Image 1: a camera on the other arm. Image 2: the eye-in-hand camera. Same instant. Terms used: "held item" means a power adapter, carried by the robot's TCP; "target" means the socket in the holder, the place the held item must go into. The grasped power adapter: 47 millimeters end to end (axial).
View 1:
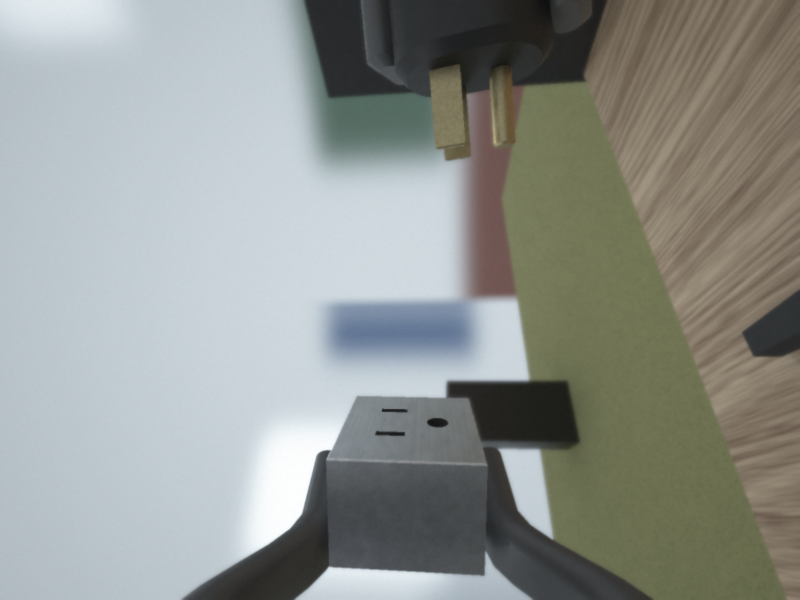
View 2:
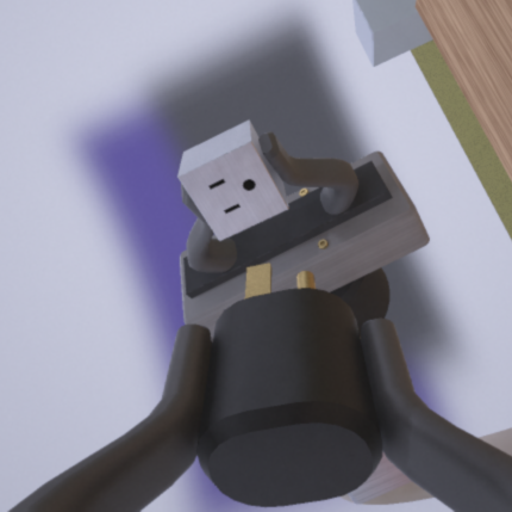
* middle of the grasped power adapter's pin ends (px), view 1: (477, 150)
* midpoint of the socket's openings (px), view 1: (413, 421)
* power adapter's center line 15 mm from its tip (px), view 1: (472, 79)
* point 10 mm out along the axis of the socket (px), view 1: (413, 382)
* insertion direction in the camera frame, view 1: [0.01, 0.99, 0.12]
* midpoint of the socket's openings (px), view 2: (236, 191)
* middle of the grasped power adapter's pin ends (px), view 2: (284, 280)
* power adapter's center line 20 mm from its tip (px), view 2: (286, 341)
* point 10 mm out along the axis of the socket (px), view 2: (236, 203)
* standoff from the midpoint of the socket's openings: 63.9 mm
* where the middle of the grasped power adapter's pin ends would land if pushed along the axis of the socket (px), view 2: (267, 174)
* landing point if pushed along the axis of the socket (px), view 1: (472, 422)

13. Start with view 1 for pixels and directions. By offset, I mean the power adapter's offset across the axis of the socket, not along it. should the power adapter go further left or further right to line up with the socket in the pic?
further left

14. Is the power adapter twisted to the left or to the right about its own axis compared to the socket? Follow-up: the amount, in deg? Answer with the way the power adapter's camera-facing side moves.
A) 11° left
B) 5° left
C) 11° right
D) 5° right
A

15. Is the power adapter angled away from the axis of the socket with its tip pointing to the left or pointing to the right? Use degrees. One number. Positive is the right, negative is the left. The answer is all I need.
5

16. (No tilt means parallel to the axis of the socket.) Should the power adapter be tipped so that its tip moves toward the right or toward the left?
Its tip should move toward the left.

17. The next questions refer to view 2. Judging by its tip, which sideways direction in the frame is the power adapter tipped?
Right

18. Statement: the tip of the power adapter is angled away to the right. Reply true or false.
true
